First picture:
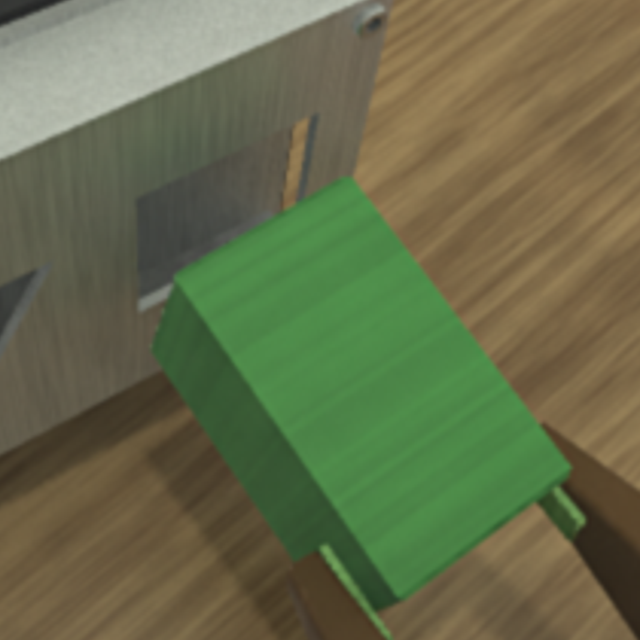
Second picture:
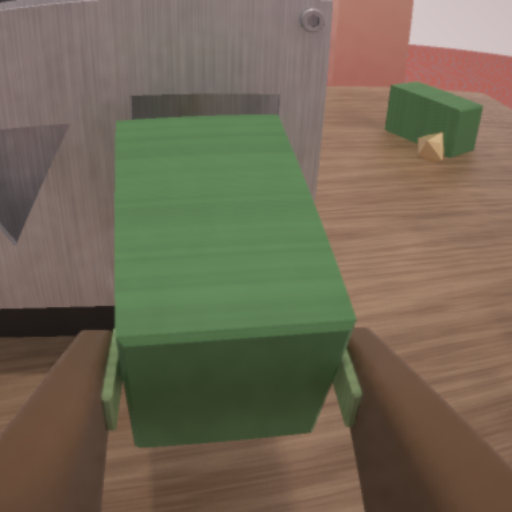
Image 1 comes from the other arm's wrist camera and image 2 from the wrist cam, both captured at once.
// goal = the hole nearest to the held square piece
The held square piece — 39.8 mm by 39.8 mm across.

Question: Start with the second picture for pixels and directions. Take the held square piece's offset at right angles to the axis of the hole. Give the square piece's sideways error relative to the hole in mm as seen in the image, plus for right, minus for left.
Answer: -2.9 mm

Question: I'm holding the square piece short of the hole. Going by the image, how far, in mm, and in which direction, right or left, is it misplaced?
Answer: 2.9 mm, left

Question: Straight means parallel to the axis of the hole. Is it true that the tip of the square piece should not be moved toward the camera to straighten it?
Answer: Yes

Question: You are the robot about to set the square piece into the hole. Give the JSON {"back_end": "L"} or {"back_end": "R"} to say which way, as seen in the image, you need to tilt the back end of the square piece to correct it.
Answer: {"back_end": "L"}

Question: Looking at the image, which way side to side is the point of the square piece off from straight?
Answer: Left
